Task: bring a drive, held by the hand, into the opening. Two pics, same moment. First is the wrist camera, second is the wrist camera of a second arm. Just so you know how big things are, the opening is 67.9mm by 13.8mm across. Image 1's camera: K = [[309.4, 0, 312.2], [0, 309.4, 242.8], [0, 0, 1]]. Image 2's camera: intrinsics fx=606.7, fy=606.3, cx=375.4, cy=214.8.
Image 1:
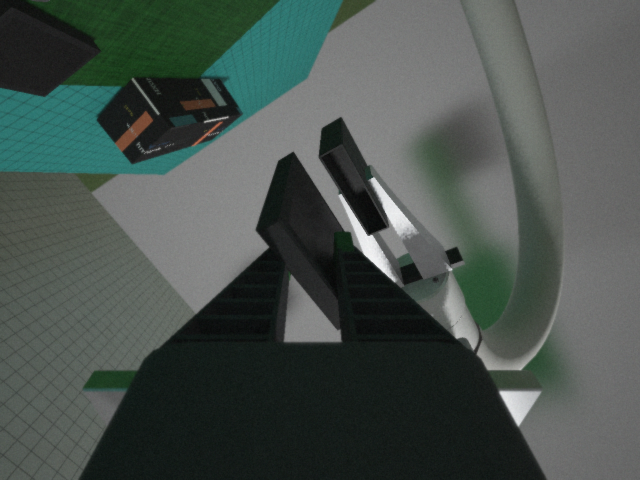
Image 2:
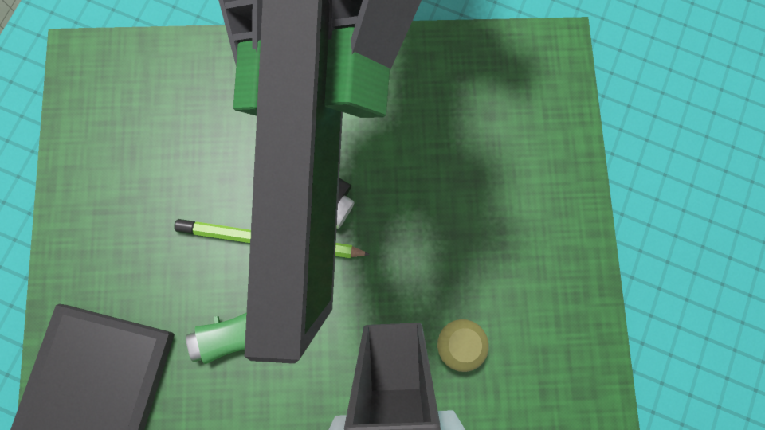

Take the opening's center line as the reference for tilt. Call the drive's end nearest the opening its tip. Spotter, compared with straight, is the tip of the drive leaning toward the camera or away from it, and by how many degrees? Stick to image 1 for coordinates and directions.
Away from the camera, 7°

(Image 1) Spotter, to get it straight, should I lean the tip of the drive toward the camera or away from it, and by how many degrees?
Toward the camera, 7°

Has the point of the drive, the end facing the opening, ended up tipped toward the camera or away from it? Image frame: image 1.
Away from it

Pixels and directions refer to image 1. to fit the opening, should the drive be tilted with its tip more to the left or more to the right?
right

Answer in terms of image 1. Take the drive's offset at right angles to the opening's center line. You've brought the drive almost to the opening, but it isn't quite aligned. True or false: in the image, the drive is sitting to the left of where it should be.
True

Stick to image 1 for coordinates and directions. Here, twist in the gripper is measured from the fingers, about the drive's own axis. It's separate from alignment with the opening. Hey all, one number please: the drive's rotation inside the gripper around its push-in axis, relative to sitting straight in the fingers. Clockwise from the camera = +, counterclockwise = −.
-31°
